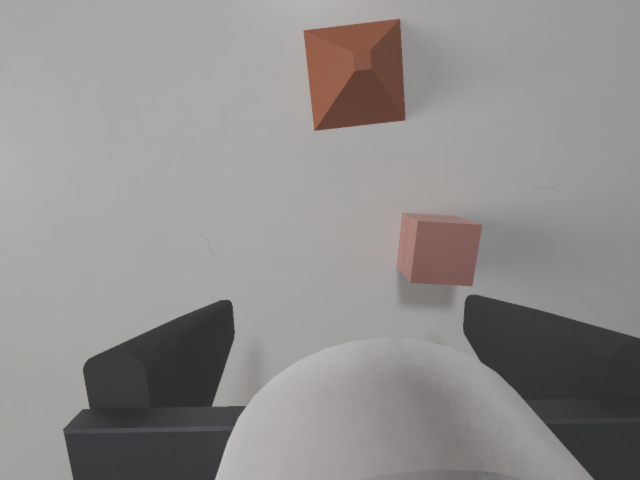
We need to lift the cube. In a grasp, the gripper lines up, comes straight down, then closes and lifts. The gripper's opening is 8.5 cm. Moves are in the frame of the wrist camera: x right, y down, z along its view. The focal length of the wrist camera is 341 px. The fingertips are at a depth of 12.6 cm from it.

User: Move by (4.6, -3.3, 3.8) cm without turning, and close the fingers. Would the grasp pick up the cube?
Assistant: Yes.

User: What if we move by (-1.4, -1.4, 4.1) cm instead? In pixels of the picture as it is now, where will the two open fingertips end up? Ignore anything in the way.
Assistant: (225, 271) and (399, 267)

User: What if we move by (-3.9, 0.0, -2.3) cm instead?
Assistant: (85, 337) and (368, 331)

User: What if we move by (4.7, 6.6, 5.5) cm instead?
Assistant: (347, 420) and (507, 416)

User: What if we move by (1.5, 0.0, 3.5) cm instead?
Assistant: (283, 302) and (463, 298)
